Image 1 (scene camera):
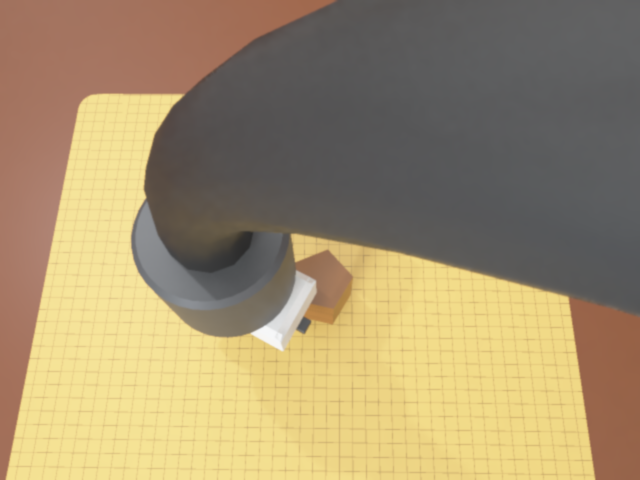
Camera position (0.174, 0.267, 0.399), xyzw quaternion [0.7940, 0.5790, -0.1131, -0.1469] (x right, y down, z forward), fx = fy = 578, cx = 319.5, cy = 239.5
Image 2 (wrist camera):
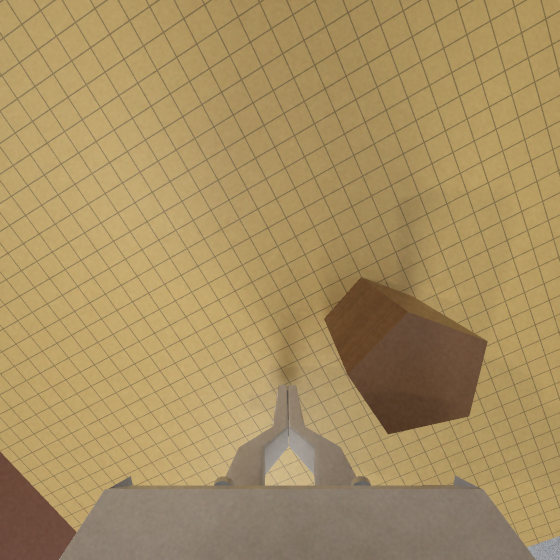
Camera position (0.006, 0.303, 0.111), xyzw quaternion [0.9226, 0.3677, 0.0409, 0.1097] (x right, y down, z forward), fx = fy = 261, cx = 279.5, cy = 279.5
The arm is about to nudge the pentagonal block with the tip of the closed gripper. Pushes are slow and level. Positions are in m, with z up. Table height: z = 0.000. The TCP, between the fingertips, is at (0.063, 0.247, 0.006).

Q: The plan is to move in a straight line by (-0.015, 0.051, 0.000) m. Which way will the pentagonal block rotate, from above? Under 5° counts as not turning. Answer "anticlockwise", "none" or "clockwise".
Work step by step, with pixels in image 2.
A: The push goes from (287, 394) to (346, 297).
In image 2, it goes mostly up.
The center of mass is at (389, 343). Projected to the push's height, it's at (374, 325).
The push's line passes left of the center of mass.
Pushing up, left of the center of mass, turns it clockwise.
Answer: clockwise

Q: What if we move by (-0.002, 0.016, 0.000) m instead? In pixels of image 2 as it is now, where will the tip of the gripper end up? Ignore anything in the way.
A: (308, 370)
